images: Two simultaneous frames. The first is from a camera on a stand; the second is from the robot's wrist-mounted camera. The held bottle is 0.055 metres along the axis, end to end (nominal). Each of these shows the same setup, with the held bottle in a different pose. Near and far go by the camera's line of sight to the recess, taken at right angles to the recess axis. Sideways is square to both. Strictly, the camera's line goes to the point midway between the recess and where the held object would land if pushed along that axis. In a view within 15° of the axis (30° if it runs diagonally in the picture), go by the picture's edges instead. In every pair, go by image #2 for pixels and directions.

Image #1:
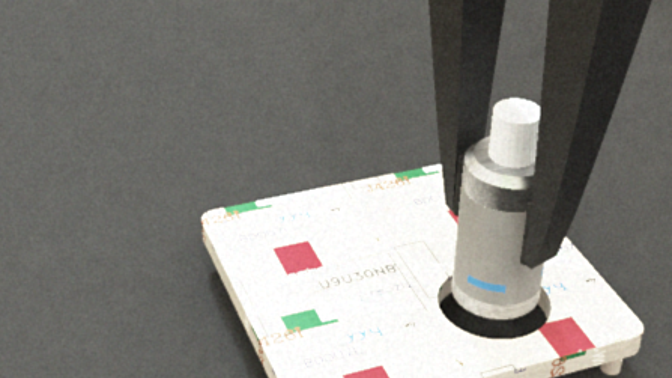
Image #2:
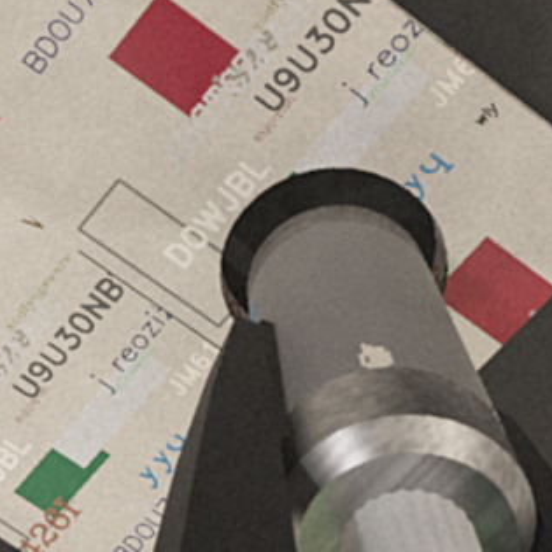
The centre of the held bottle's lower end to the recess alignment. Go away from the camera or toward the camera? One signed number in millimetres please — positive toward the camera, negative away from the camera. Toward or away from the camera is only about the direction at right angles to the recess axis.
0.0
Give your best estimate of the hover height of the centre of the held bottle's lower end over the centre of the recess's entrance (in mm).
1.7

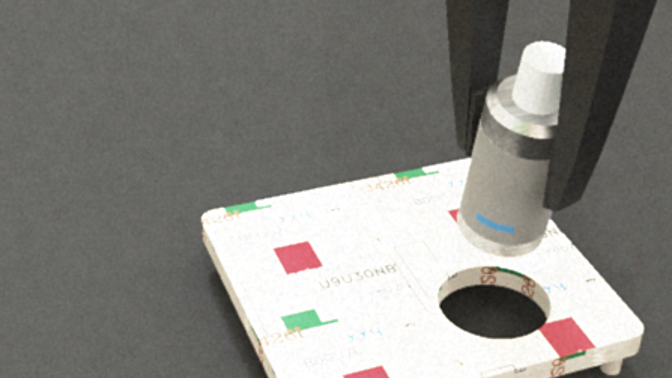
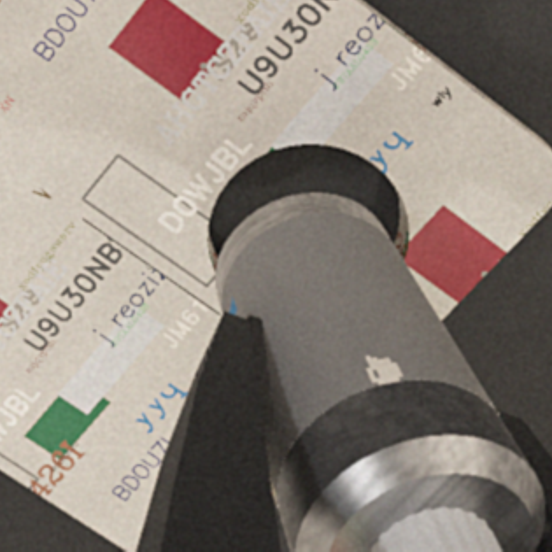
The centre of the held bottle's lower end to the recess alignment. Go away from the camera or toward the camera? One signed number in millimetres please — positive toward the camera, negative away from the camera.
-6.4
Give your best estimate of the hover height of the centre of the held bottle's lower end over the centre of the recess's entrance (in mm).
17.8

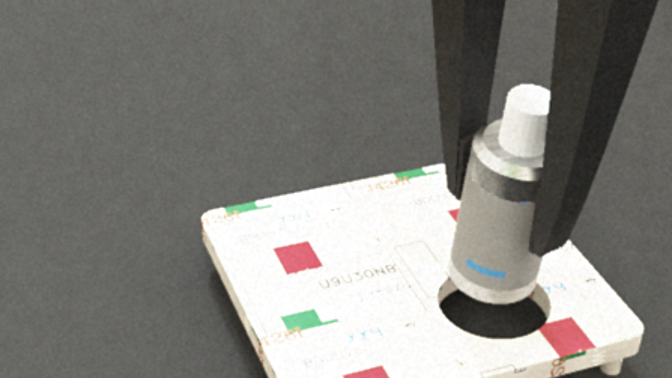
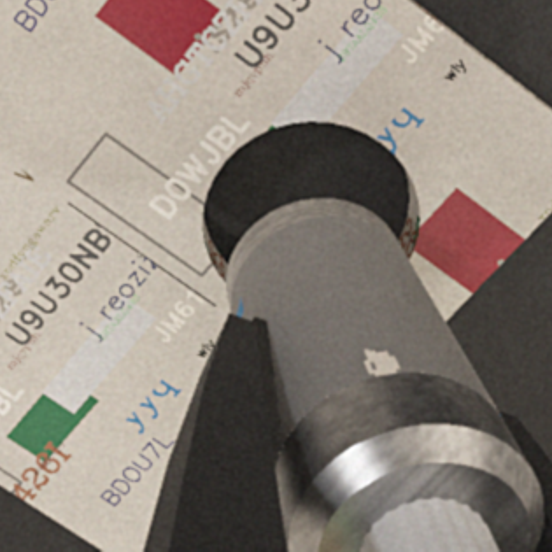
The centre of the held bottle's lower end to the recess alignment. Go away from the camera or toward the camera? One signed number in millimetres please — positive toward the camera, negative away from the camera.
1.8
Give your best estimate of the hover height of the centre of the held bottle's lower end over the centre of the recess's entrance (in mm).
8.9

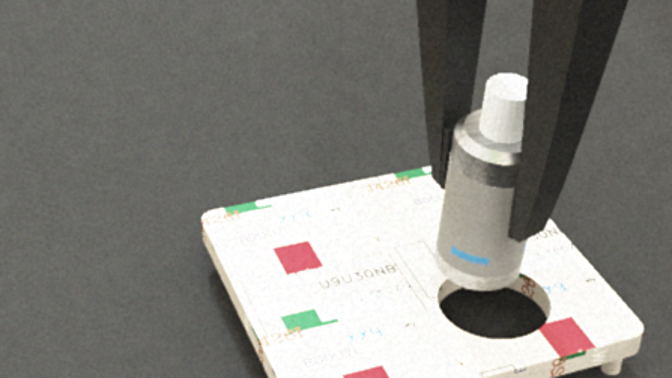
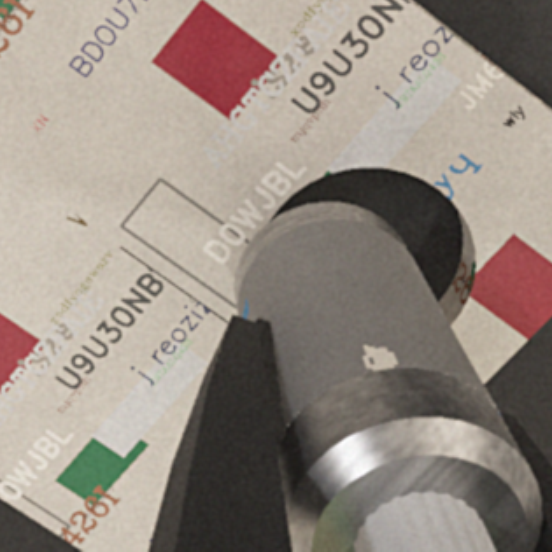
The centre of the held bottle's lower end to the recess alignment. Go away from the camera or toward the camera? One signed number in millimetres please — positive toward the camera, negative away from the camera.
-4.5
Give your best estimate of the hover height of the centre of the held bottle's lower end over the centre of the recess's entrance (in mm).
6.6

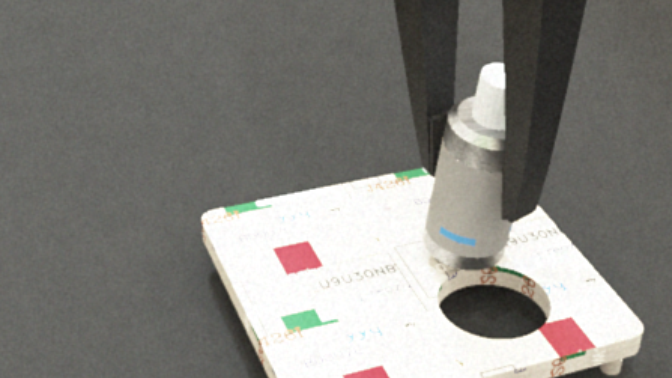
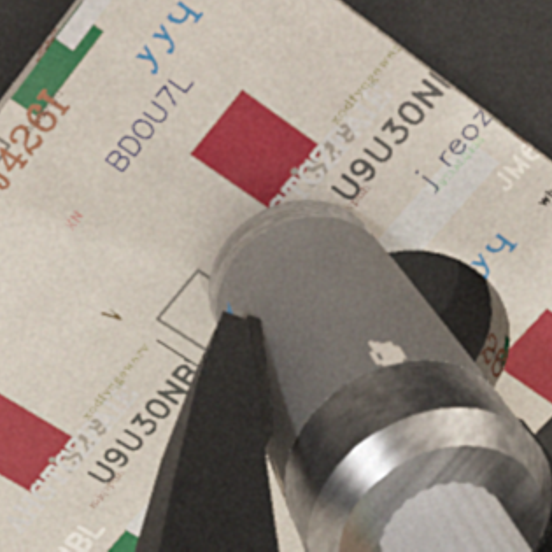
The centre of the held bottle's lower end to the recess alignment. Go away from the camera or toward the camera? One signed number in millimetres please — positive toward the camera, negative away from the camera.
-18.2
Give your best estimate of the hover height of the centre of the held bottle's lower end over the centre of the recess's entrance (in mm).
2.3
